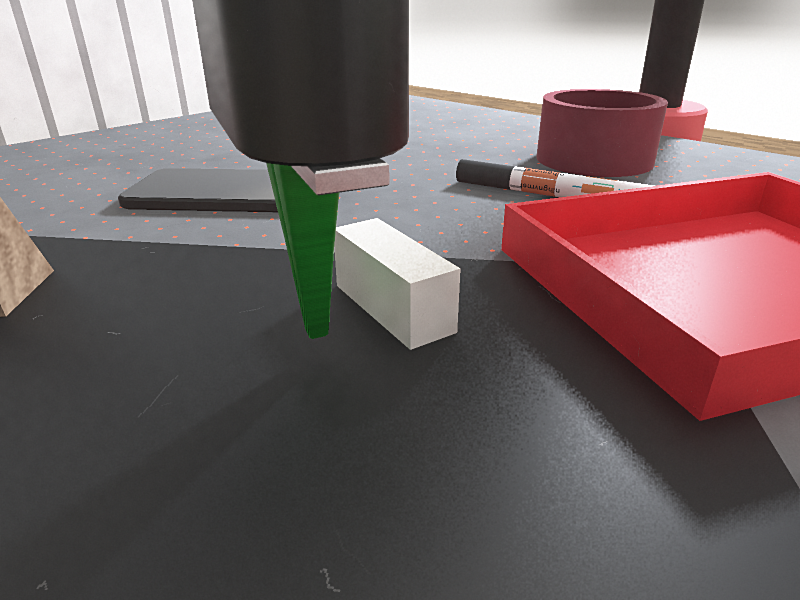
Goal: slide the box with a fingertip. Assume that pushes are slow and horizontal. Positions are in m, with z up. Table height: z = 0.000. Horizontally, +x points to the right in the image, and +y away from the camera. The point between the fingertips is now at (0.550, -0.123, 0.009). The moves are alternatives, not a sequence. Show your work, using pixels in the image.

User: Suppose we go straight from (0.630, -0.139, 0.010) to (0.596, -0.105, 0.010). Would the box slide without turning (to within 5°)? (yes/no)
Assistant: Center of mass: (392, 278)
Path: (531, 355) to (431, 307)
The line of the push goes through the center of mass.
That leaves almost no lever to turn it.
Answer: yes

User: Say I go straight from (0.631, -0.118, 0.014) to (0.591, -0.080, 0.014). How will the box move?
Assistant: Center of mass: (392, 278)
Path: (523, 315) to (418, 271)
Looking along the push, its line passes 0.014 m right of the center of mass.
The fingertip meets that side 76° from head-on, so it slides along it, and the force ends up near the center of mass.
Answer: It slides along with almost no turn.

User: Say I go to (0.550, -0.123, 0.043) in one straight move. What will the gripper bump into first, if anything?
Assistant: Path of the gripper's tip: (317, 334) to (309, 254)
Height above the table: 0.009 m to 0.043 m
Nothing is in the way.
Answer: Nothing

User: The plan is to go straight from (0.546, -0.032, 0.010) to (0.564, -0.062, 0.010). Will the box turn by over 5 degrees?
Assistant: Center of mass: (392, 278)
Path: (329, 239) to (360, 263)
The line of the push goes through the center of mass.
That leaves almost no lever to turn it.
Answer: No.

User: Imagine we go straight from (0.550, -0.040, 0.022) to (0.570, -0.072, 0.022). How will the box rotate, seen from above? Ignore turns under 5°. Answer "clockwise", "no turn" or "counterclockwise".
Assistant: Center of mass: (392, 278)
Path: (334, 222) to (371, 248)
The line of the push goes through the center of mass.
That leaves almost no lever to turn it.
Answer: no turn

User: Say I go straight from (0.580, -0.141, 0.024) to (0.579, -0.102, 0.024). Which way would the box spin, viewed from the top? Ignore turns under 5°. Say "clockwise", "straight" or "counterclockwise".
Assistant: Center of mass: (392, 278)
Path: (391, 325) to (391, 275)
The line of the push goes through the center of mass.
The fingertip meets that side 58° from head-on, so it slides along it, and the force ends up right of the center of mass.
That turns it counterclockwise.
Answer: counterclockwise
